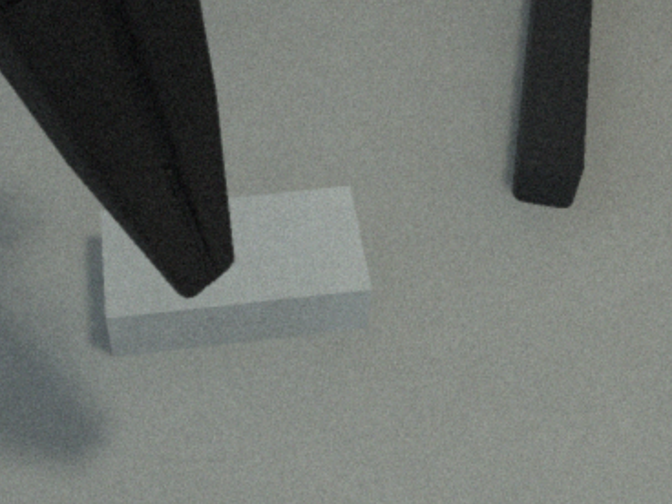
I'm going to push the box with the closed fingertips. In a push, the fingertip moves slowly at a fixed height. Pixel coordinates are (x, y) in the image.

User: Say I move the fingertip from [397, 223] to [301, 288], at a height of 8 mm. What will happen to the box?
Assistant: It slides, and turns clockwise by about 10° (seen from above).

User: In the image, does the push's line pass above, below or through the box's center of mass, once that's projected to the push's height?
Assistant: Below it

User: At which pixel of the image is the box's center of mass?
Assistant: [233, 269]
